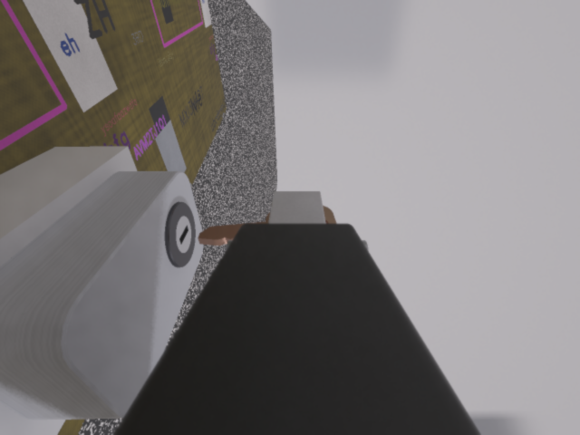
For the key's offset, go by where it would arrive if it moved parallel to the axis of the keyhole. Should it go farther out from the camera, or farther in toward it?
Farther out from the camera, 21 mm.
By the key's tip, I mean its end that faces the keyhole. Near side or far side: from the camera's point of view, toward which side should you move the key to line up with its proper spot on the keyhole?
Far side
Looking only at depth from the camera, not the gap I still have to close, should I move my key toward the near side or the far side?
Toward the far side.
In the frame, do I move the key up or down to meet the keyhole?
up
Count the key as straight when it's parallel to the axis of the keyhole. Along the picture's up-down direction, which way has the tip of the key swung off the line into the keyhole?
Downward
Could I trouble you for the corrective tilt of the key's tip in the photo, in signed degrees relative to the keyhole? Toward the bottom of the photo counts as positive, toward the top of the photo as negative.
-5°
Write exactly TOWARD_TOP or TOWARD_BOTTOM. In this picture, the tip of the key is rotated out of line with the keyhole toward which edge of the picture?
TOWARD_BOTTOM
